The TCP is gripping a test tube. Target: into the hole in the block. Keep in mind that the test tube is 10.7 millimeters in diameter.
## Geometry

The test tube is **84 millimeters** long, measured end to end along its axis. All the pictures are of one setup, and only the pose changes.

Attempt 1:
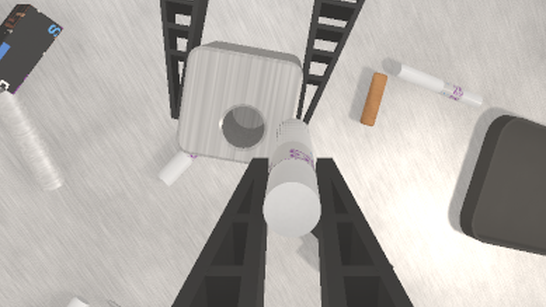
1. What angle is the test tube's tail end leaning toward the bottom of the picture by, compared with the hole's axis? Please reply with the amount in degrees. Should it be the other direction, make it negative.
-1
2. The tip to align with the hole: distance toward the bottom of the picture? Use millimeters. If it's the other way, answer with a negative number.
-1

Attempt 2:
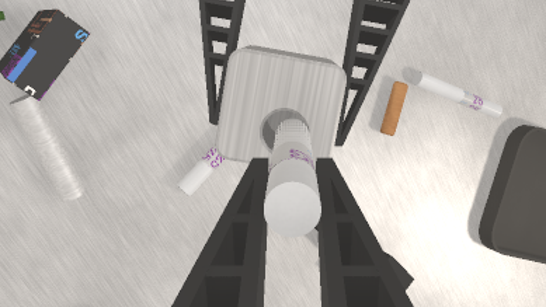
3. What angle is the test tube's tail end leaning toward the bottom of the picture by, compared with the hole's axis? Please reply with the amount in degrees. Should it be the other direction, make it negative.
0
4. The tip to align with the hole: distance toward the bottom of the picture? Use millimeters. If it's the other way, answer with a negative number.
-1

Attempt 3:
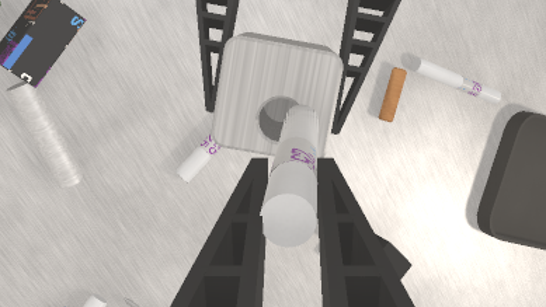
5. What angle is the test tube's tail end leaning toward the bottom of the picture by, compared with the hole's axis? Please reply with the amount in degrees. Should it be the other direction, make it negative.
3
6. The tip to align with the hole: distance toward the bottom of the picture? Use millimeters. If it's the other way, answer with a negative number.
0

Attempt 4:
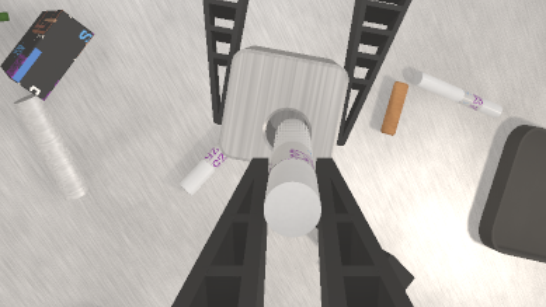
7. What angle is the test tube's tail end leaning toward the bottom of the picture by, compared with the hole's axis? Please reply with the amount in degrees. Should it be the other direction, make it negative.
0
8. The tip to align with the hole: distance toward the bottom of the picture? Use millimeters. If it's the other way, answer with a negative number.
0

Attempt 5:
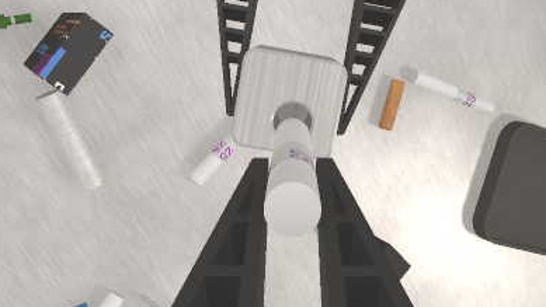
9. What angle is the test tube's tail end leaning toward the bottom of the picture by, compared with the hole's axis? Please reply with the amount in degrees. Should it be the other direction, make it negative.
0
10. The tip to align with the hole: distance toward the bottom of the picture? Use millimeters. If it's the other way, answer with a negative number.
0

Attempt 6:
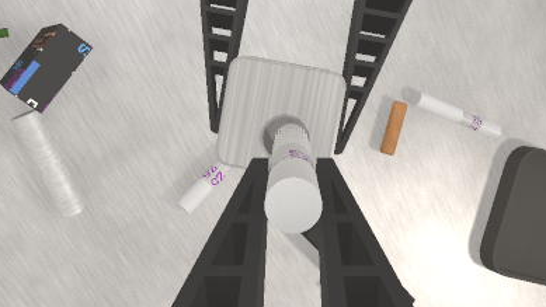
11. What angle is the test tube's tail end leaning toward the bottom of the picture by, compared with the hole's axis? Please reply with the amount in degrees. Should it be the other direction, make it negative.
1
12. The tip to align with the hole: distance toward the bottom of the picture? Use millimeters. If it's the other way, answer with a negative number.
0

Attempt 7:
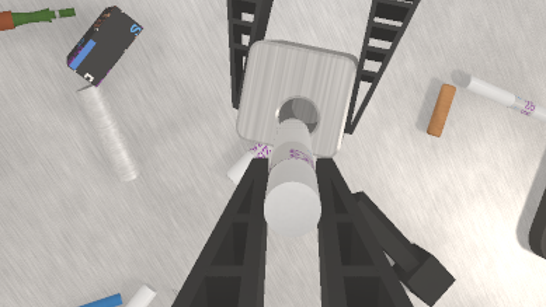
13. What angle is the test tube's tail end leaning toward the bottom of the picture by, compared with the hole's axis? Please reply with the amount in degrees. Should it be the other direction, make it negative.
1
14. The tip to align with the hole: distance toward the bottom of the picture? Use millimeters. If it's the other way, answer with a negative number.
-3
